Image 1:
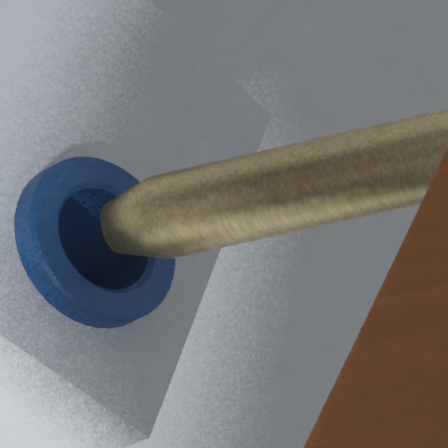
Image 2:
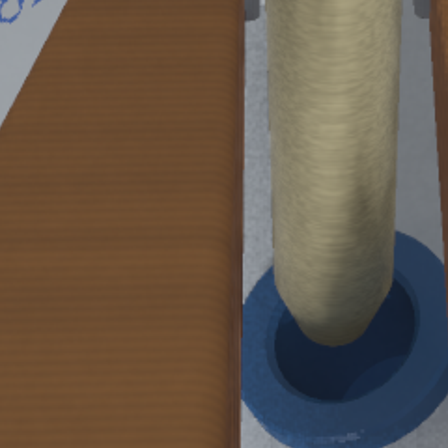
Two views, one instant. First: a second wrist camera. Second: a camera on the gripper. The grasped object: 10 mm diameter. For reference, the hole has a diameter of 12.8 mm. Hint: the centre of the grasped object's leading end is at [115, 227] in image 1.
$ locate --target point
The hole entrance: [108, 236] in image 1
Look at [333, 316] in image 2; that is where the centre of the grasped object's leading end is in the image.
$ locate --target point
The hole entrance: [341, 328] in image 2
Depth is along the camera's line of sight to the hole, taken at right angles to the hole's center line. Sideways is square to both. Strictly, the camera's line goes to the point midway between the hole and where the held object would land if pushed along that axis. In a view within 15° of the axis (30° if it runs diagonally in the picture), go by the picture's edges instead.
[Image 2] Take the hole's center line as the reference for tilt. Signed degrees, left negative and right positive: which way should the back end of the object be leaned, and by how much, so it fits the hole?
-19.6°

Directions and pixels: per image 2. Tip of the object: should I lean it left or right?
Right.

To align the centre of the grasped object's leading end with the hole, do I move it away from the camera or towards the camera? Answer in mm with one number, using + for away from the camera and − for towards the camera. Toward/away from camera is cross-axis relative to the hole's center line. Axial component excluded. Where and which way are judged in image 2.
-1
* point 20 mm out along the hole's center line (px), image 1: [229, 176]
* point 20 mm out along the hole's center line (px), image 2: [261, 208]
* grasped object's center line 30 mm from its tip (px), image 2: [333, 75]
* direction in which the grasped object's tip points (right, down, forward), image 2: [-0.02, 0.74, 0.68]
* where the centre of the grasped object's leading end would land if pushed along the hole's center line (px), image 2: [338, 322]
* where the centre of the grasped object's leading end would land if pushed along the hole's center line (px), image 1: [108, 231]
